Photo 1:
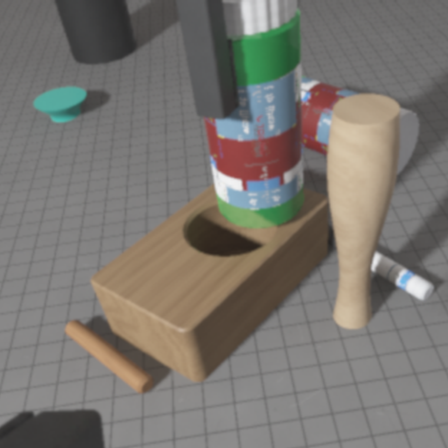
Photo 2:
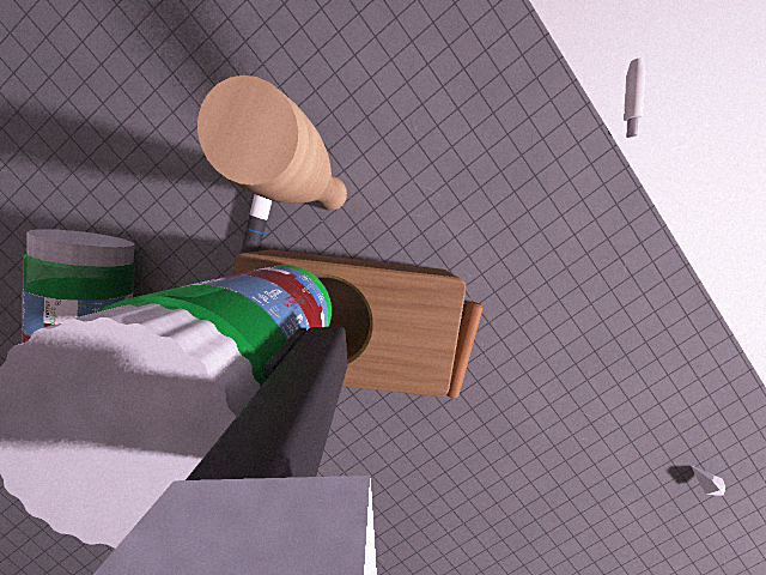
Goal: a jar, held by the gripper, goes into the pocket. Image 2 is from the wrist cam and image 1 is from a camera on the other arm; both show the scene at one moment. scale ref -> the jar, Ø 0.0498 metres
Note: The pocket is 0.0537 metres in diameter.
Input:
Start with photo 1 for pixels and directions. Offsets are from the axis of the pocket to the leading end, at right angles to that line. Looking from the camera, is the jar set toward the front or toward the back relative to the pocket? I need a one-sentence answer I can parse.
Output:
It is set toward the back.
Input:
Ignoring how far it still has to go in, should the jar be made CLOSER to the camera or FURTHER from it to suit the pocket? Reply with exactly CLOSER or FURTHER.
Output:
CLOSER
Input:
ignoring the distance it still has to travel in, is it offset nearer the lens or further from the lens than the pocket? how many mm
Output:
further from the lens, 10 mm
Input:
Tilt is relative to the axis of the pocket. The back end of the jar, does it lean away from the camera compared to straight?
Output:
No
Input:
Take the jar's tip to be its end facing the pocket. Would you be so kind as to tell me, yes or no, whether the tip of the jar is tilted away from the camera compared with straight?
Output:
Yes
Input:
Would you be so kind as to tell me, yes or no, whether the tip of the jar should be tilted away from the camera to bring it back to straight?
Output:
No
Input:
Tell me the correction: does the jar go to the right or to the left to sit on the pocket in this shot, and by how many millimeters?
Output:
To the left, 19 millimeters
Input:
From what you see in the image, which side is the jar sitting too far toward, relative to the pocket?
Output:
The right
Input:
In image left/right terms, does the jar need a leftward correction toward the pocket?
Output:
Yes
